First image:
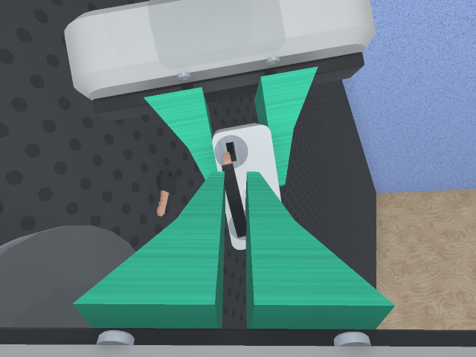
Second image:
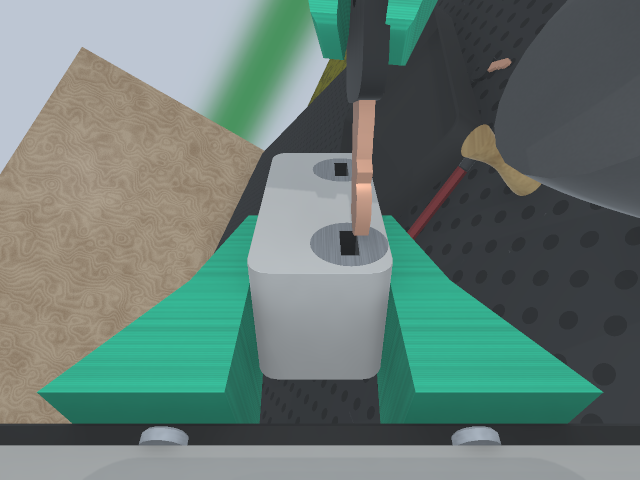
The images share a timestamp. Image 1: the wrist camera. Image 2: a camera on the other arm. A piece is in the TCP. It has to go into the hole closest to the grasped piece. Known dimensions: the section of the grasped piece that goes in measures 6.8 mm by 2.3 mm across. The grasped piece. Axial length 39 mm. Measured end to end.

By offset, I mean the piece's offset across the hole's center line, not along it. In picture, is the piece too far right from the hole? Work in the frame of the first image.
No
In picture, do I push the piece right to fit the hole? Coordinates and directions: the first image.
Yes
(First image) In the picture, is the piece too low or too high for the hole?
It's too low in the picture.
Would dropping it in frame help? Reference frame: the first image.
No
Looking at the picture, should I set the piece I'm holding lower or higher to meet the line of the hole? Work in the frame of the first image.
higher
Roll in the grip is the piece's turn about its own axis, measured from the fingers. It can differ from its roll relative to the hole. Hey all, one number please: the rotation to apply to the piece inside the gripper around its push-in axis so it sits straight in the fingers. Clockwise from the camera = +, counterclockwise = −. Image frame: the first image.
12°
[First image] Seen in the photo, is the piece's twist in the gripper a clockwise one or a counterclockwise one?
It's a counterclockwise twist.
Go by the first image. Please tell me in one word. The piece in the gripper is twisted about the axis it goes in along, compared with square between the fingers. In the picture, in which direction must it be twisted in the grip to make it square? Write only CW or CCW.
CW
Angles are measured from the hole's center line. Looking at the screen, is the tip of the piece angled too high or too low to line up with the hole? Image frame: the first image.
Too high
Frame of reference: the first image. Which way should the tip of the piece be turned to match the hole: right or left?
Right
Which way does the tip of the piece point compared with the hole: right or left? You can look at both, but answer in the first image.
Left
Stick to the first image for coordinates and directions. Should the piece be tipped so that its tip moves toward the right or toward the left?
Its tip should move toward the right.
